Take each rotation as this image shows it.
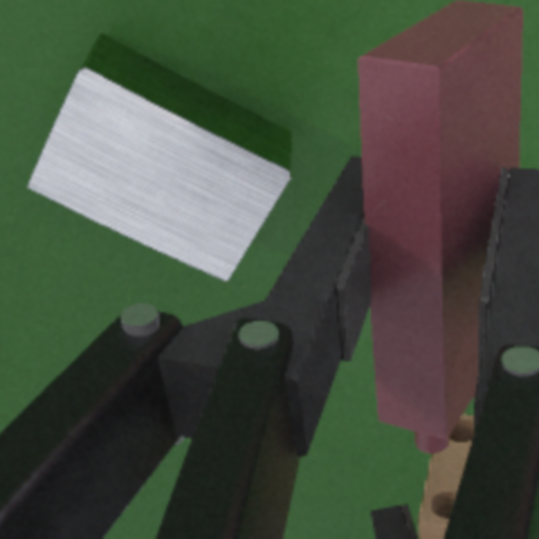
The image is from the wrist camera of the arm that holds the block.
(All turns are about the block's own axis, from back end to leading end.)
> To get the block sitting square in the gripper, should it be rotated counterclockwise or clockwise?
Counterclockwise
